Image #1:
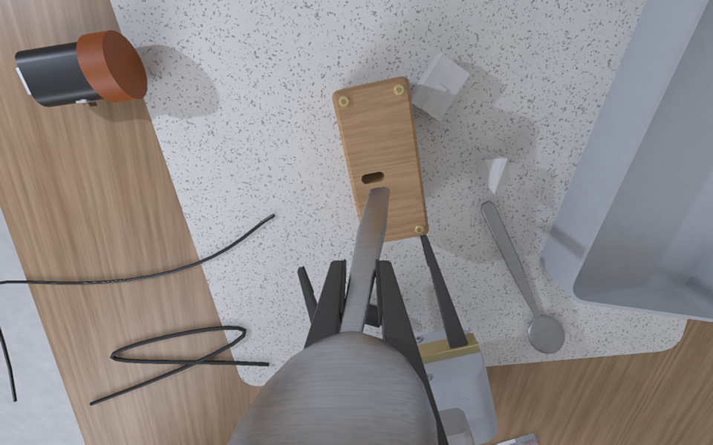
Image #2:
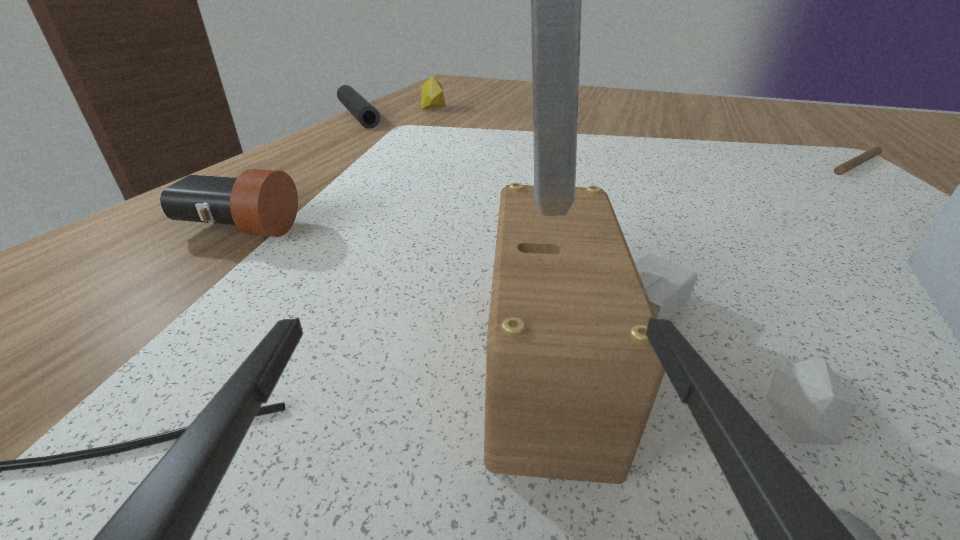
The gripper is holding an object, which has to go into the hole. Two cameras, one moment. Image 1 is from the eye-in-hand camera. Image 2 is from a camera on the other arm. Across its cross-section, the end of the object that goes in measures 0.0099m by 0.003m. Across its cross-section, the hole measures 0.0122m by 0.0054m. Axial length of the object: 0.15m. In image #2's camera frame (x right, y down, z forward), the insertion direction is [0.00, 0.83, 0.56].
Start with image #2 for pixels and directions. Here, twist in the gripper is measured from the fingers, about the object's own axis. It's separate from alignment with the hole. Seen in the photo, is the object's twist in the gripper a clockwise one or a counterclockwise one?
It's a counterclockwise twist.
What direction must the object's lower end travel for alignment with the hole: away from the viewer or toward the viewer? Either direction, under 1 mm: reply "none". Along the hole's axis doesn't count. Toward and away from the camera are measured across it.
Away
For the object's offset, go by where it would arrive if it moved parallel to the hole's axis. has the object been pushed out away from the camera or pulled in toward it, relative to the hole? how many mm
pulled in toward the camera, 3 mm
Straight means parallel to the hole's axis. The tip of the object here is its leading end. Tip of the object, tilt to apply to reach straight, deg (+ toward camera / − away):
-3°
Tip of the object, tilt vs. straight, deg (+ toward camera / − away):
3°
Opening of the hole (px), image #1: (372, 177)
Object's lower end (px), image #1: (380, 189)
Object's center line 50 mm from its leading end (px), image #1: (372, 224)
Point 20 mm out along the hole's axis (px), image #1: (374, 189)
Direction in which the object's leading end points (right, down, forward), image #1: [0.10, -0.34, 0.93]
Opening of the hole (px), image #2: (539, 248)
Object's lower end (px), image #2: (554, 214)
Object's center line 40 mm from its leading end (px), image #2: (555, 34)
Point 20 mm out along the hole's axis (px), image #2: (546, 179)
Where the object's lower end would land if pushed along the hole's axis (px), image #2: (549, 254)
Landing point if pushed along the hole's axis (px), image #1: (378, 182)
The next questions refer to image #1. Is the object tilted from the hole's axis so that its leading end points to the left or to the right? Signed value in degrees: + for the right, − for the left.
6
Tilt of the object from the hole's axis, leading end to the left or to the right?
Right
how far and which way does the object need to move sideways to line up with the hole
3 mm left
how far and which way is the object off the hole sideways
3 mm right
